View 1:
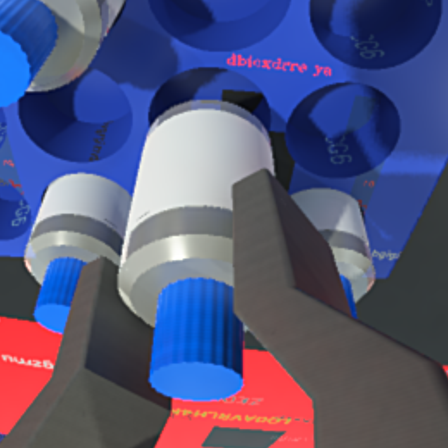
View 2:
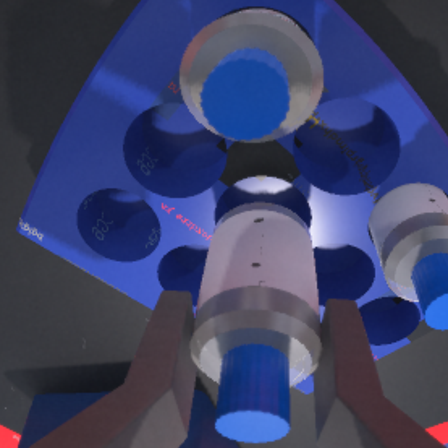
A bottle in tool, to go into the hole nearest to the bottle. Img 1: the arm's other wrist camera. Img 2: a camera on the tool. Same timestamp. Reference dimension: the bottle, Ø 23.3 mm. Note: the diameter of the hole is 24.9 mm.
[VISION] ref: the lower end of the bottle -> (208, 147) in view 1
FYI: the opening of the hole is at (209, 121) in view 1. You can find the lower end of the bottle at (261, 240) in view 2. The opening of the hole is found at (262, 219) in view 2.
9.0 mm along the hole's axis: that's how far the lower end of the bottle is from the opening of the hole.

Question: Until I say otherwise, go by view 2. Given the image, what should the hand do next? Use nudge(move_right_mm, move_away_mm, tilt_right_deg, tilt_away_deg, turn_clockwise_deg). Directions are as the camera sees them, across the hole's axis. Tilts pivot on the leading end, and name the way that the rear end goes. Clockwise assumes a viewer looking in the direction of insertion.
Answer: nudge(0.0, 0.0, 0, 0, 0)
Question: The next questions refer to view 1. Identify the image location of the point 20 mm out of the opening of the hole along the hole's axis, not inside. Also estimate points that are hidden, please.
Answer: (206, 185)
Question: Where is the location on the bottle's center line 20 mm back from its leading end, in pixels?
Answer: (204, 223)
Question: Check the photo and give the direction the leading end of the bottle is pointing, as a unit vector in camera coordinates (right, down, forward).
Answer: [0.03, -0.78, 0.62]
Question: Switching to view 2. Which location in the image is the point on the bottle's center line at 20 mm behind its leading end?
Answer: (258, 300)
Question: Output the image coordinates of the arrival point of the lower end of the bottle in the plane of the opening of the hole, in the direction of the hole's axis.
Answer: (262, 219)
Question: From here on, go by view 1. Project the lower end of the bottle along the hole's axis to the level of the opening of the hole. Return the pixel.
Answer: (209, 121)
